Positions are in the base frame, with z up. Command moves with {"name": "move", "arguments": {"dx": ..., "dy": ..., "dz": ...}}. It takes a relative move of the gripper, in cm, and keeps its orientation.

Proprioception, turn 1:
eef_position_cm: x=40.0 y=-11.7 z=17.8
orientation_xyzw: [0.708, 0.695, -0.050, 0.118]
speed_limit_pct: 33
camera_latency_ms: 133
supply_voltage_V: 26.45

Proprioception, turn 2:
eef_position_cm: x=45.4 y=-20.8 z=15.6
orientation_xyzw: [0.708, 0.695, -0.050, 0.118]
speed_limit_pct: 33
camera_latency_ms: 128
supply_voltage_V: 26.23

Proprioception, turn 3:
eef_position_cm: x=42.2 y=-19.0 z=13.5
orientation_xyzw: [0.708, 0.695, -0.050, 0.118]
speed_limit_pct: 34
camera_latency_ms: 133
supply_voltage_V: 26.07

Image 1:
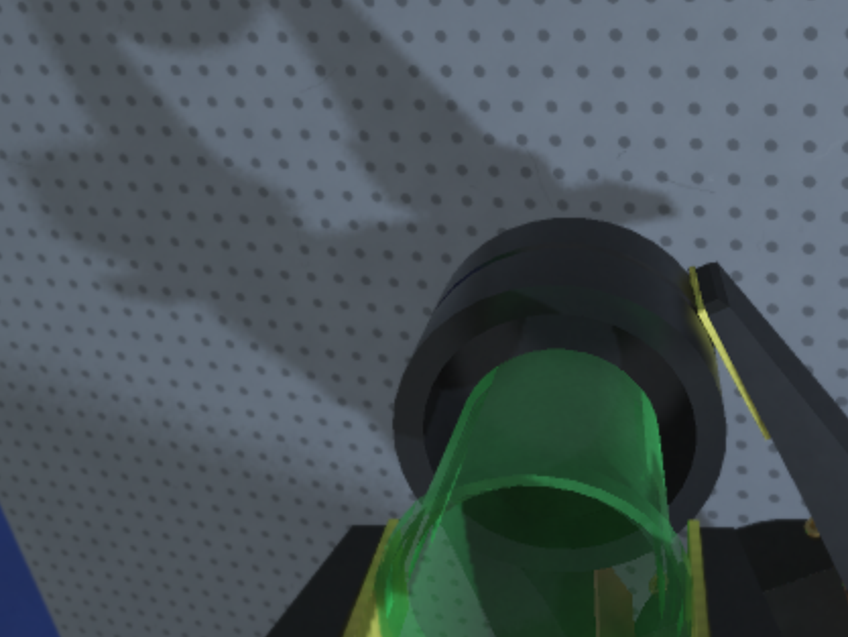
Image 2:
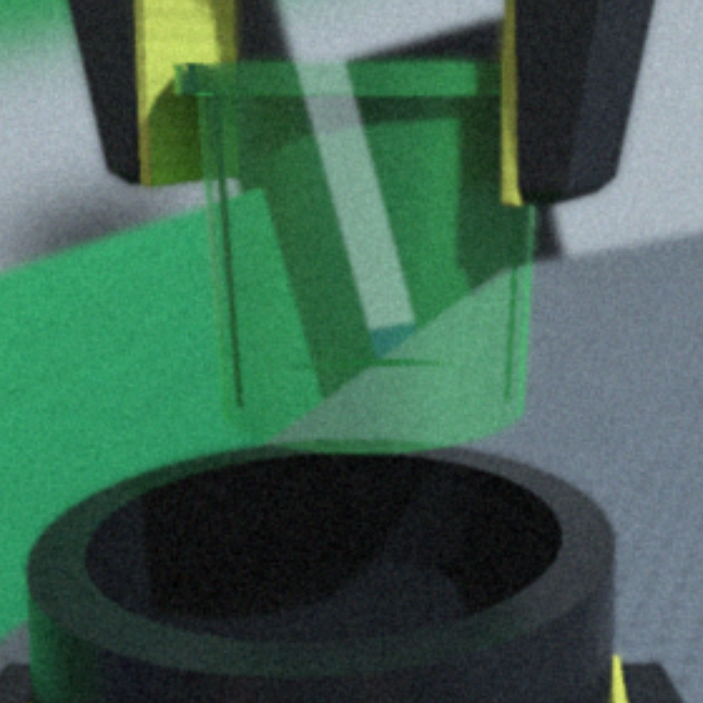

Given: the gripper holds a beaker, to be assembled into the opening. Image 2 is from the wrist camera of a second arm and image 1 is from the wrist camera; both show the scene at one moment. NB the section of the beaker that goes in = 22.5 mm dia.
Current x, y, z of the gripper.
x=42.2 y=-19.0 z=13.5

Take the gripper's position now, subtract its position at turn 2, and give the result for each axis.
x=-3.2 y=1.8 z=-2.1

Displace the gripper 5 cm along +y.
{"name": "move", "arguments": {"dx": 0.0, "dy": 5.0, "dz": 0.0}}

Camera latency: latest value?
133 ms
